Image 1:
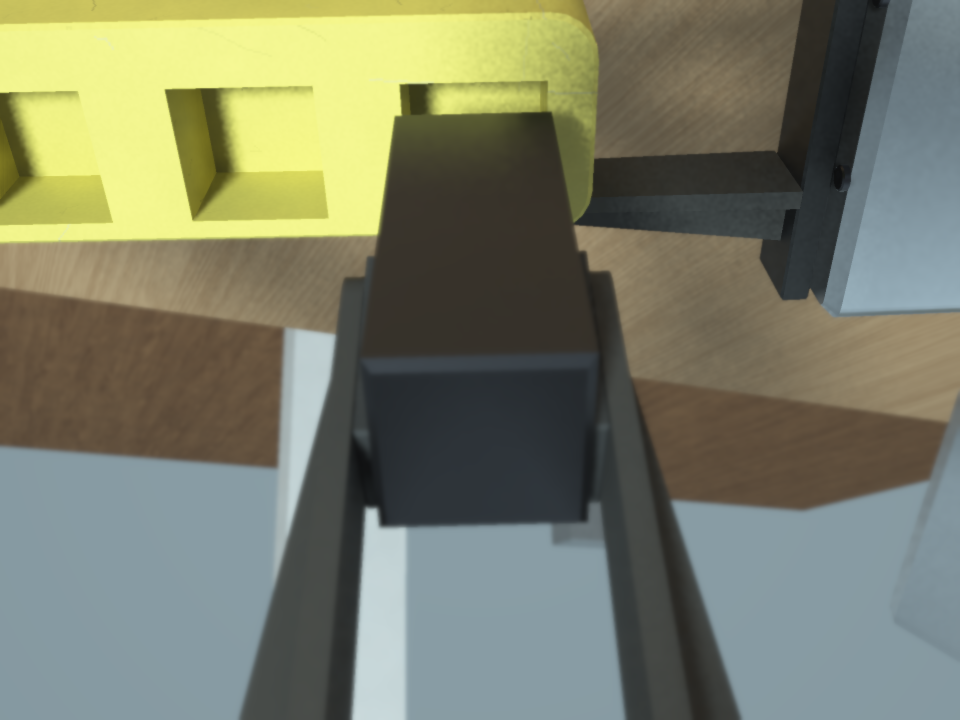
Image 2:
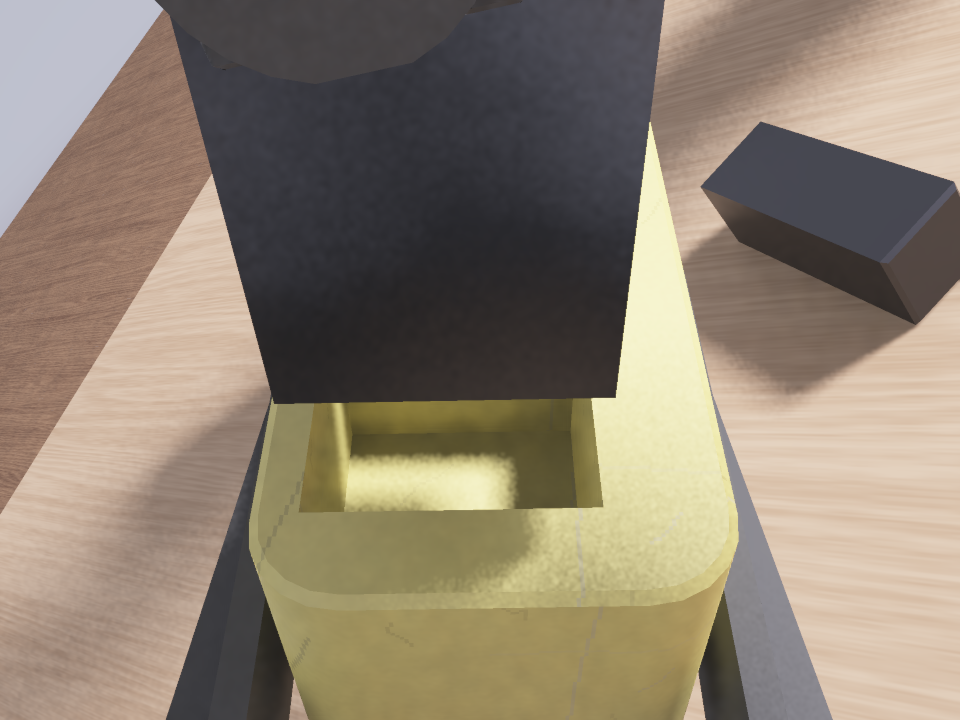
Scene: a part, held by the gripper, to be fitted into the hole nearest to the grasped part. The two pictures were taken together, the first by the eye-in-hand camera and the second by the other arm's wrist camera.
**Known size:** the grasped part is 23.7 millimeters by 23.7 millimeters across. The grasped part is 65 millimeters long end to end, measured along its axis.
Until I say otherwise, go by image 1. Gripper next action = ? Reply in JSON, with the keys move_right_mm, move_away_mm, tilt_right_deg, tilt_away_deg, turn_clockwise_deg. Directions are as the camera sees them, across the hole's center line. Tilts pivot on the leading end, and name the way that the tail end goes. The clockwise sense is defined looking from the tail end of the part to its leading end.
{"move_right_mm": 0.1, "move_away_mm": 0.1, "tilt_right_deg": -1, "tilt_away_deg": 0, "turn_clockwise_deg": 0}
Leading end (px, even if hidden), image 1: [474, 182]
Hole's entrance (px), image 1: [475, 151]
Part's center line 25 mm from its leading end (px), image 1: [476, 262]
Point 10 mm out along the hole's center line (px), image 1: [475, 177]
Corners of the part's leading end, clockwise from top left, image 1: [402, 119], [544, 115], [541, 240], [411, 243]
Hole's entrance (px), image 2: [452, 395]
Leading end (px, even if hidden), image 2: [447, 294]
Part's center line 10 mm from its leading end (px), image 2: [441, 191]
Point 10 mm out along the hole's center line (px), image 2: [447, 312]
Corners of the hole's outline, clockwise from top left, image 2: [328, 303], [580, 298], [603, 507], [298, 512]
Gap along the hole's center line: 12 mm
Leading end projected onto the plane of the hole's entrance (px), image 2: [453, 394]
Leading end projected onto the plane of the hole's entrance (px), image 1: [474, 151]
